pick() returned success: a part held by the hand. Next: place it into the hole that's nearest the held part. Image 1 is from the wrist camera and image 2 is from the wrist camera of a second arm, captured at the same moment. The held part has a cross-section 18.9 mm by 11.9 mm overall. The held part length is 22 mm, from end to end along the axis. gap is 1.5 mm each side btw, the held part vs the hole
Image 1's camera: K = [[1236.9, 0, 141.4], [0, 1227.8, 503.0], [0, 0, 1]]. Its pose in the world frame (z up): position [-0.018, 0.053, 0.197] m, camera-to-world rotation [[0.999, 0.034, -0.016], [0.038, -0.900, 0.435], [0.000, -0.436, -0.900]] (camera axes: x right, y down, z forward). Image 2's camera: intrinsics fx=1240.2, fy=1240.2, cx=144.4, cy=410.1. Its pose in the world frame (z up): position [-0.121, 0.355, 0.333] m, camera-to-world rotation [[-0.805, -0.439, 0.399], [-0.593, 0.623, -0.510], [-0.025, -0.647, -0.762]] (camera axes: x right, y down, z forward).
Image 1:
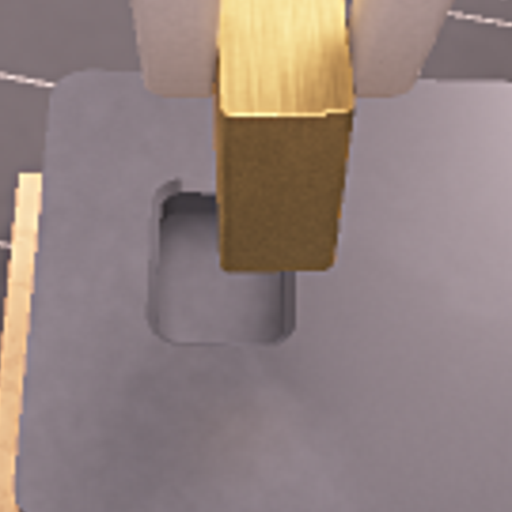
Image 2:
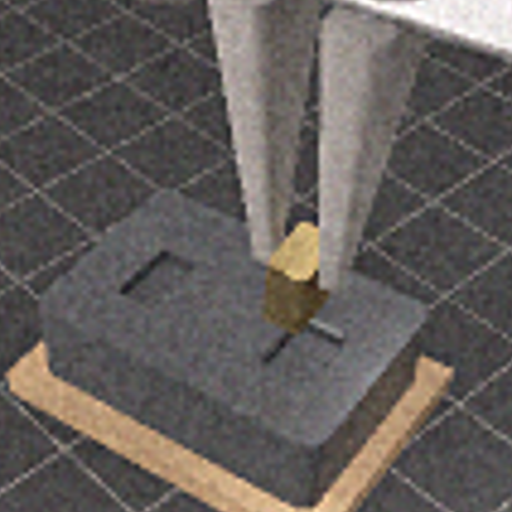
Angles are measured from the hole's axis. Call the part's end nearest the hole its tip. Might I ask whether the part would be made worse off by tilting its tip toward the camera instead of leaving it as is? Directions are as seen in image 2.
No
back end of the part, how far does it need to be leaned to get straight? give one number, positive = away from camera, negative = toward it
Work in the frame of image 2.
+4°
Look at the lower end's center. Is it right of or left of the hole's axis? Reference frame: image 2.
left
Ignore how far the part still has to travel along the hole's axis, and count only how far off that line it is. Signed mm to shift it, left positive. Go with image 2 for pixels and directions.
-3 mm
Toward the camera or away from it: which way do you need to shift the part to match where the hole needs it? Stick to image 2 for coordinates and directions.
Toward
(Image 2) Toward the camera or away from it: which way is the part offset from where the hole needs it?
Away
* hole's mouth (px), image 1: (221, 260)
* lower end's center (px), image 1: (273, 203)
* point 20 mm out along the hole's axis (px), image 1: (233, 141)
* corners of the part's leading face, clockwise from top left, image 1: (214, 141), (323, 137), (335, 270), (219, 274)
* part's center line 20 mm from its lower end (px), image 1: (281, 55)
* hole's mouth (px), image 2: (304, 349)
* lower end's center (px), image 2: (296, 306)
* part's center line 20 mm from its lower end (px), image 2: (303, 255)
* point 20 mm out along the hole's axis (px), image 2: (309, 298)
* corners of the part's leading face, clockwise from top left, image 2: (295, 275), (332, 293), (298, 337), (260, 318)
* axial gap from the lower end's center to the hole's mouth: 13 mm
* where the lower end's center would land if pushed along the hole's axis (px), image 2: (293, 338)
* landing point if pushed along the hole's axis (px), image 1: (262, 275)
